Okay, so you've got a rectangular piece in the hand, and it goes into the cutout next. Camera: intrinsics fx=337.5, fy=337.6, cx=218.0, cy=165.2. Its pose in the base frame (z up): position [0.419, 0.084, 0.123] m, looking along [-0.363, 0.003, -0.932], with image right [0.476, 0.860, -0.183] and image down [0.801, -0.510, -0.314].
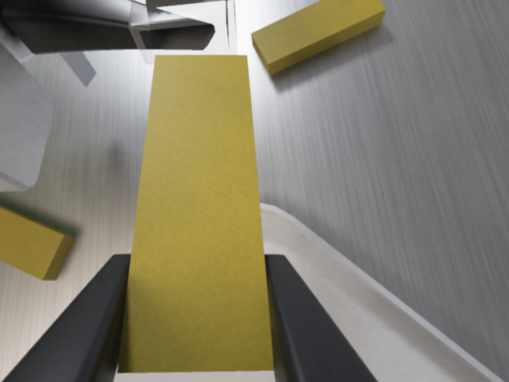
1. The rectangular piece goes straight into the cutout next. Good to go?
No. Tilt the rectangular piece's tail end 7° away from the camera, pivoting on its tip. Twist it 7° counterclockwise, as seen from its tail end. Shift the rectangular piece 4.6 mm left and 1.8 mm away from the camera. Then guide it straight in.
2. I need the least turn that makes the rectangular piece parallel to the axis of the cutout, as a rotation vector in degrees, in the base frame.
[3, 6, -1]
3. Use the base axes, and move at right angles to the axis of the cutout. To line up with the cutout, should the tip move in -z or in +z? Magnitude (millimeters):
-z, 0.5 mm
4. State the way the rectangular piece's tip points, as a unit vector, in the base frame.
[-0.88, 0.43, -0.21]
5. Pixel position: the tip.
[202, 70]
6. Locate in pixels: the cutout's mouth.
[185, 42]
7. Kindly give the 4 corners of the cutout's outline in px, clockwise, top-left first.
[138, 30], [225, 22], [229, 52], [150, 59]
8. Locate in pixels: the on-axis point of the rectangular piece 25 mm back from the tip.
[200, 148]
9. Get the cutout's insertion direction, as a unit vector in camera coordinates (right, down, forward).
[-0.01, -0.91, 0.41]
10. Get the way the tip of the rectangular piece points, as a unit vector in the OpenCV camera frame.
[-0.01, -0.86, 0.51]
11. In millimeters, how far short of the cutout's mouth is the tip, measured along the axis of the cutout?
11.5 mm
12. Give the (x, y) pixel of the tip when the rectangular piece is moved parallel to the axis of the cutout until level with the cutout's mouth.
[202, 38]
